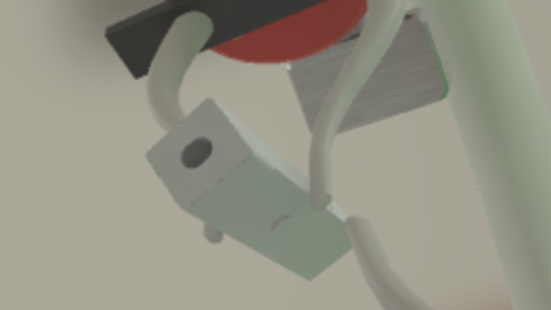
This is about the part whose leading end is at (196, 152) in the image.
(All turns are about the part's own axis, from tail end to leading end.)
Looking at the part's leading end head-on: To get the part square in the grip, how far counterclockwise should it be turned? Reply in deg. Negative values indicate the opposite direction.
-24
